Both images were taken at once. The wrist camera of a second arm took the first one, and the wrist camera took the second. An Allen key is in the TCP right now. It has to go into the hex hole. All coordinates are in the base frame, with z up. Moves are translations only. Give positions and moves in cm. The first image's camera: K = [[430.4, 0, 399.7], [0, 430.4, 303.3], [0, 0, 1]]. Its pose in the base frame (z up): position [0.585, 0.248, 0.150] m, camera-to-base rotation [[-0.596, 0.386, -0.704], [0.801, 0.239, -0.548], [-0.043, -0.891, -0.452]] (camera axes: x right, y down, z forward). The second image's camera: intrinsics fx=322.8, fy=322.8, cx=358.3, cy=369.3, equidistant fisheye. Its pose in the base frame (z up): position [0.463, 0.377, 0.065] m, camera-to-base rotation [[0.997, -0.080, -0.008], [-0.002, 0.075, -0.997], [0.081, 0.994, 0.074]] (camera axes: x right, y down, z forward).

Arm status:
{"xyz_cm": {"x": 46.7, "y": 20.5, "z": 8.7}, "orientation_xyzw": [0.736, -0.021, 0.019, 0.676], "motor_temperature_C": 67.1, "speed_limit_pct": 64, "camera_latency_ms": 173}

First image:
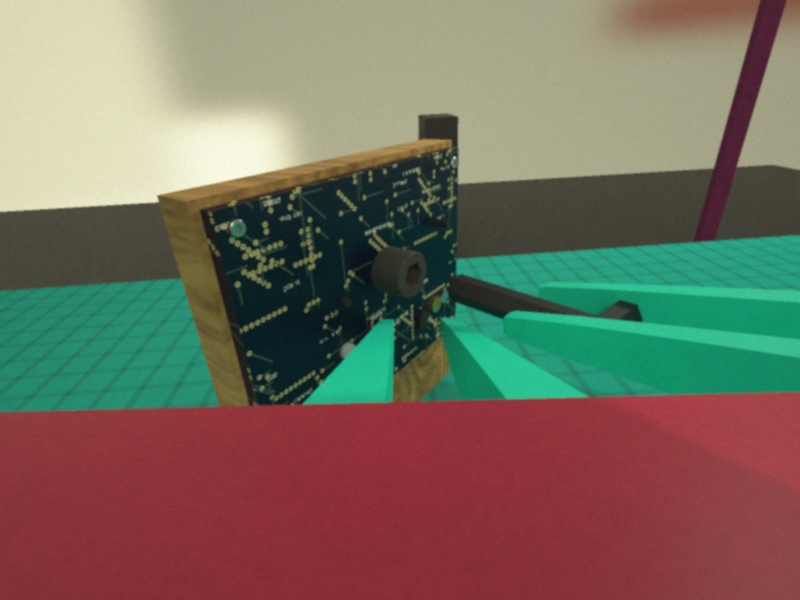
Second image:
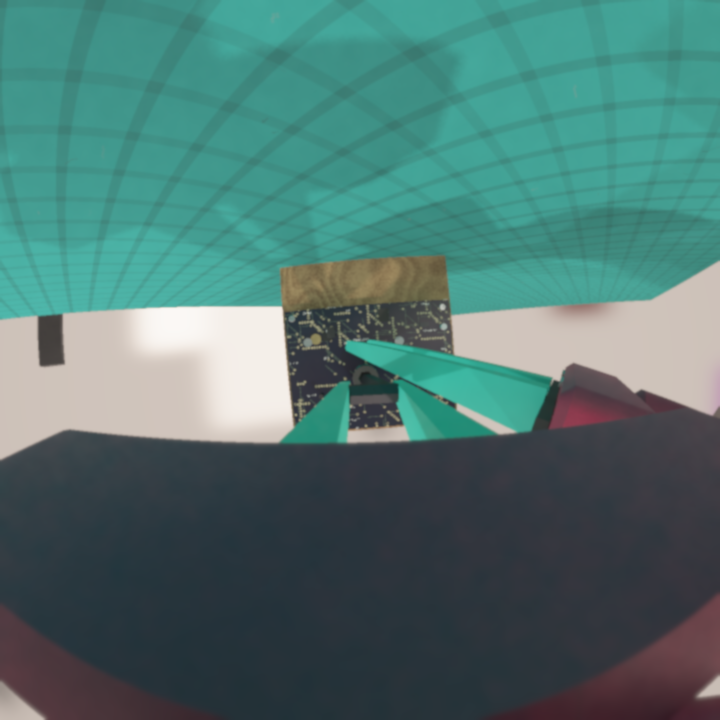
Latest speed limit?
64%
